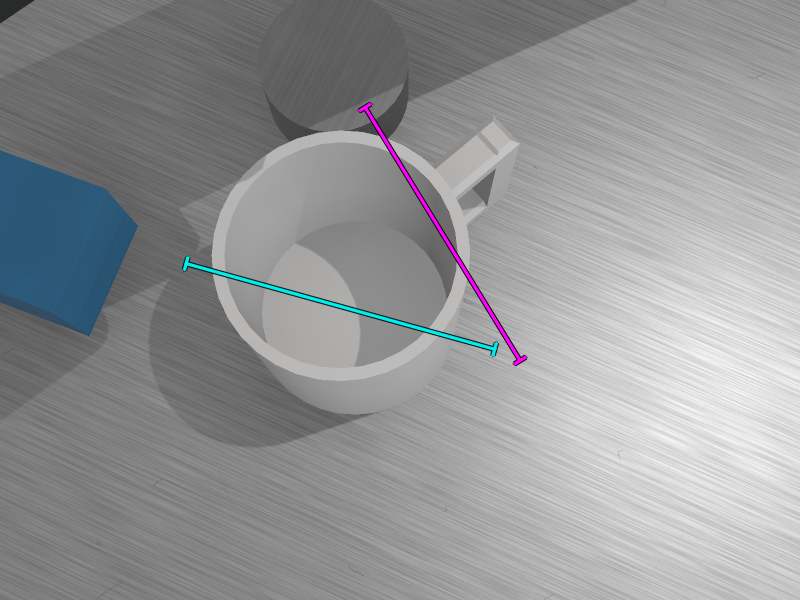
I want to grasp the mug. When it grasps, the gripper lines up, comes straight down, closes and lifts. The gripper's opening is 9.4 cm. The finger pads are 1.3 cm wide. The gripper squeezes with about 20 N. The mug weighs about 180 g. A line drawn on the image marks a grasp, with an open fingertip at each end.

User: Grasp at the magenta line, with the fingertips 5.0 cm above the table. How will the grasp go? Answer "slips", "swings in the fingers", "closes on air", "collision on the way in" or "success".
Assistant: success
